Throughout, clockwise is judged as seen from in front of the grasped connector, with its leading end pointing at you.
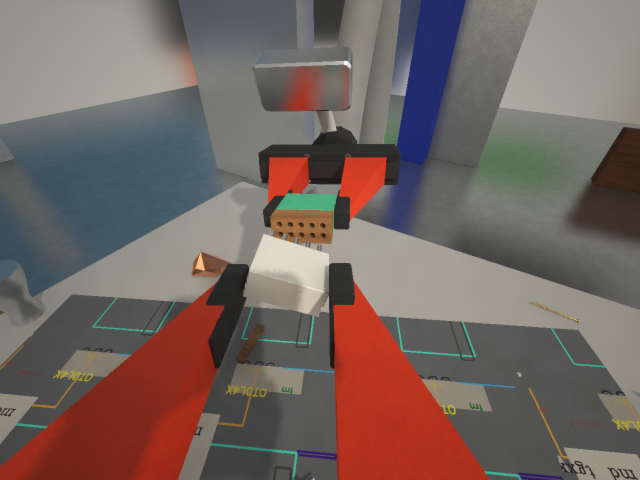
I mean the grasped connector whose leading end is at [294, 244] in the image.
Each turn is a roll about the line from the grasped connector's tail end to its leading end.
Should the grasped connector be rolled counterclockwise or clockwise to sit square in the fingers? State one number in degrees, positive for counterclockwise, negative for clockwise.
-21
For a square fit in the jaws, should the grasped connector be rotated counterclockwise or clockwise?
Clockwise
